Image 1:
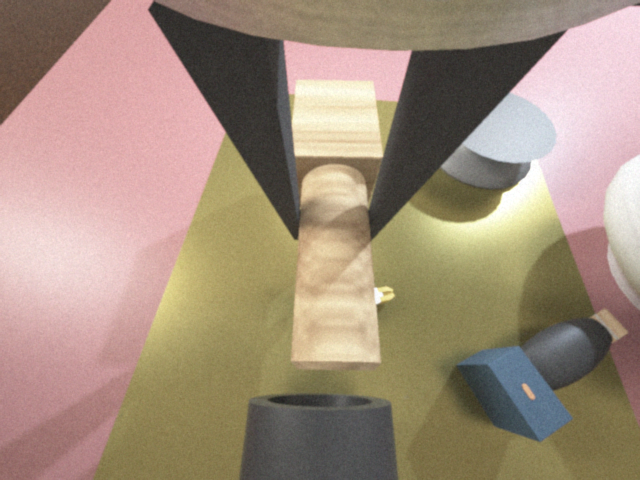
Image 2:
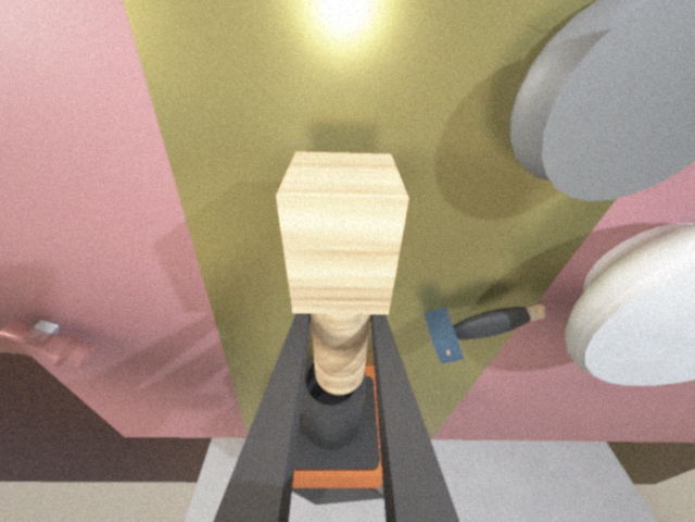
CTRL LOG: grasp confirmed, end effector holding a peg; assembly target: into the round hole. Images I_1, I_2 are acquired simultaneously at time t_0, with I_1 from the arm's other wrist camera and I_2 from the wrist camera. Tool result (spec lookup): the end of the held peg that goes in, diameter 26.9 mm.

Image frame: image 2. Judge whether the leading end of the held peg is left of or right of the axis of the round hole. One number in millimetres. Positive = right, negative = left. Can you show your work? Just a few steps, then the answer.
Tip at (339, 371), round hole at (331, 378)
Gap along the axis ≈ 7.6 mm
Pushed straight in, it lands at (339, 378)
Its miss has a component of 7.9 px right
Scale that way ≈ 1.74 px/mm
Offset = 7.9 / 1.74 = 4.5 mm
Answer: +4.5
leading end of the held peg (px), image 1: (335, 369)
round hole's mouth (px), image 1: (319, 399)
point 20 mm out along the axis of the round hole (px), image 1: (320, 325)
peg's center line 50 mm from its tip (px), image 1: (334, 224)
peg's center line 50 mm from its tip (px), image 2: (340, 311)
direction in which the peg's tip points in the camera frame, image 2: [-0.03, 0.79, 0.61]
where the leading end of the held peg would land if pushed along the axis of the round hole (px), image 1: (335, 399)
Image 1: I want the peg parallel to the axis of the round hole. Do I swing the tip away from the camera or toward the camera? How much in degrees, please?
0°
